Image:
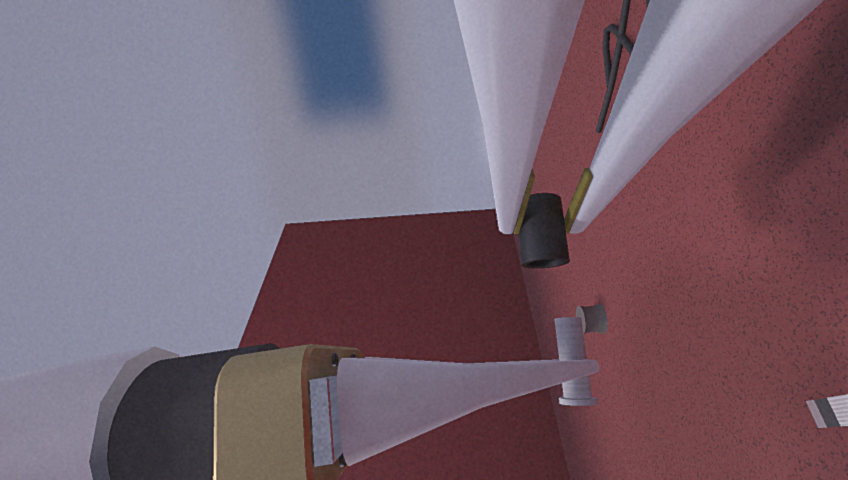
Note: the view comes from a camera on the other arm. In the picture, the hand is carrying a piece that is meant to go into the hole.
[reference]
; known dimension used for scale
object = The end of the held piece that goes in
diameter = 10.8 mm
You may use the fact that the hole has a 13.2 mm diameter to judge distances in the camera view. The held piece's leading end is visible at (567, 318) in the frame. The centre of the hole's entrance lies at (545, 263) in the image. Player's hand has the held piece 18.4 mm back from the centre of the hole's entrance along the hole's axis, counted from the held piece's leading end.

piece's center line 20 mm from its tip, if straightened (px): (574, 368)
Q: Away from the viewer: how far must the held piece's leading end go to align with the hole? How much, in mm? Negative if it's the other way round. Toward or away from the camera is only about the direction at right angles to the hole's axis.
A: -28.0
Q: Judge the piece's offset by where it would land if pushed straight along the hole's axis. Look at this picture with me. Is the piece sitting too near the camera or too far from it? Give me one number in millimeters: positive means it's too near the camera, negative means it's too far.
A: -28.0 mm
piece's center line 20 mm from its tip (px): (574, 368)
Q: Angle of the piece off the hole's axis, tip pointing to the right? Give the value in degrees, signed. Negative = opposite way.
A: 0
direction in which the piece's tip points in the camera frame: [-0.03, -0.96, 0.29]
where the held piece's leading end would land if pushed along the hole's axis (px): (562, 275)
